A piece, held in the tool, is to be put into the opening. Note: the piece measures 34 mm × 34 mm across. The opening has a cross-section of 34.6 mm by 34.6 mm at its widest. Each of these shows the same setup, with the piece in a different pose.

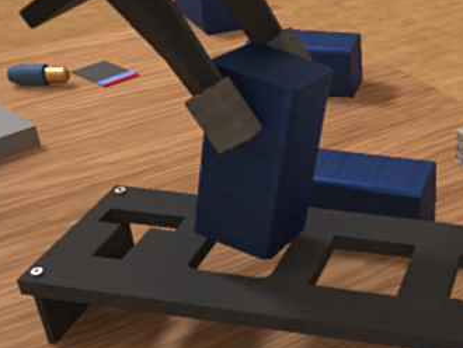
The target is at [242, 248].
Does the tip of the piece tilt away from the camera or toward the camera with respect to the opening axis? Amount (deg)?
0°
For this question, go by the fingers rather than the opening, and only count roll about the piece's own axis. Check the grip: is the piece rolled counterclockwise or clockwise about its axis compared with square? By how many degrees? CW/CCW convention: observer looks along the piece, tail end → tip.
Clockwise, 1°
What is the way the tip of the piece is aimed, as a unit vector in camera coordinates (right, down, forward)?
[-0.23, 0.84, 0.50]

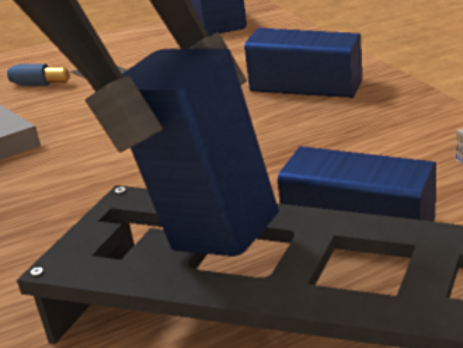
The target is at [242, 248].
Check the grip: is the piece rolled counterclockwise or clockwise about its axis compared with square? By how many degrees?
Counterclockwise, 6°
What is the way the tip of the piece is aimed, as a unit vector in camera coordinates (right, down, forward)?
[0.15, 0.81, 0.57]

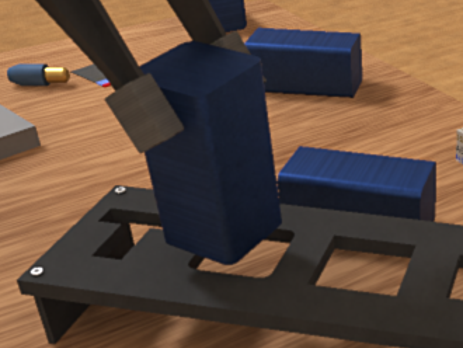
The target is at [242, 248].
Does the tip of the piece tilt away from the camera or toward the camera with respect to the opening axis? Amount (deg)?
Away, 3°
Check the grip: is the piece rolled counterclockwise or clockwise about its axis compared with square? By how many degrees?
Clockwise, 1°
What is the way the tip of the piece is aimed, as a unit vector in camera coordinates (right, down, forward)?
[0.00, 0.79, 0.61]

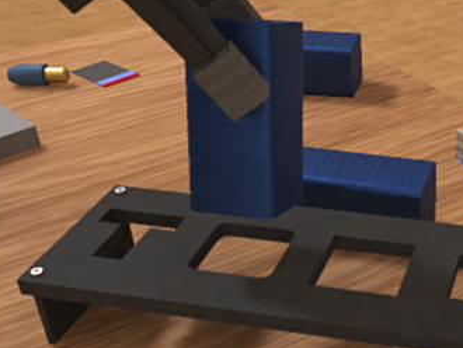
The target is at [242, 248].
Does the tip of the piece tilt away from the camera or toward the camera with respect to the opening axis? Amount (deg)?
Toward, 16°
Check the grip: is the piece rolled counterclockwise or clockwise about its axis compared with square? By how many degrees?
Clockwise, 24°
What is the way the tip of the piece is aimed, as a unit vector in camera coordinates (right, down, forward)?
[-0.05, 0.96, 0.29]

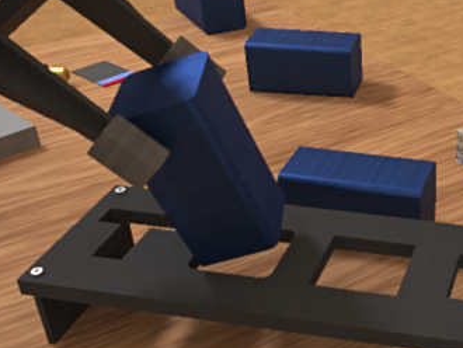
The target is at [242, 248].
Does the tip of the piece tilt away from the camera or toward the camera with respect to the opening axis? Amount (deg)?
Away, 3°
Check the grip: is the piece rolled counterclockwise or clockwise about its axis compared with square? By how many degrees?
Counterclockwise, 16°
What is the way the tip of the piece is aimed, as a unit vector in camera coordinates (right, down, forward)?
[0.28, 0.71, 0.64]

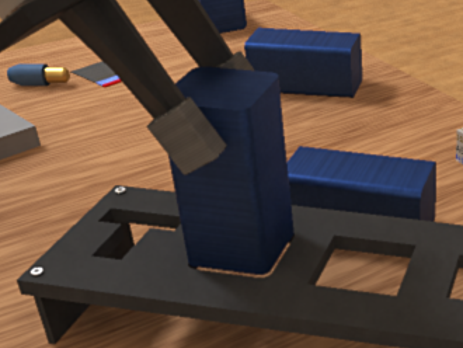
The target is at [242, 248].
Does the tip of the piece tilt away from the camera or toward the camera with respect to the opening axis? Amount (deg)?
0°
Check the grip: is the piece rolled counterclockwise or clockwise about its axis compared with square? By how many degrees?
0°
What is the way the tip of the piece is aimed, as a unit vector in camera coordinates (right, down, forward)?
[-0.01, 0.83, 0.56]

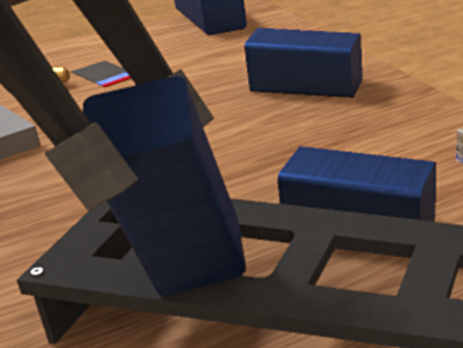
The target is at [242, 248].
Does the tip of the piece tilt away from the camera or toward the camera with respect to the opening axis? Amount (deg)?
Away, 14°
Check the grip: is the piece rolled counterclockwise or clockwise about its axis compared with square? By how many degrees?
Counterclockwise, 26°
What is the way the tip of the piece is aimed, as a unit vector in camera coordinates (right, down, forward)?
[0.07, 0.64, 0.77]

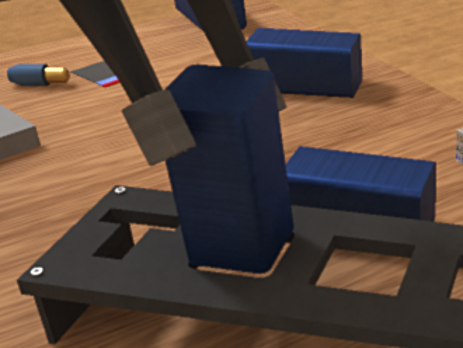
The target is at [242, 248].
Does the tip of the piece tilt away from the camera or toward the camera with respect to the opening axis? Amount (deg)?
Away, 3°
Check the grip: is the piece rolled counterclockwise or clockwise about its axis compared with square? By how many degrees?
Counterclockwise, 16°
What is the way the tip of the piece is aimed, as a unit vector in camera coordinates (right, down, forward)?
[0.00, 0.79, 0.61]
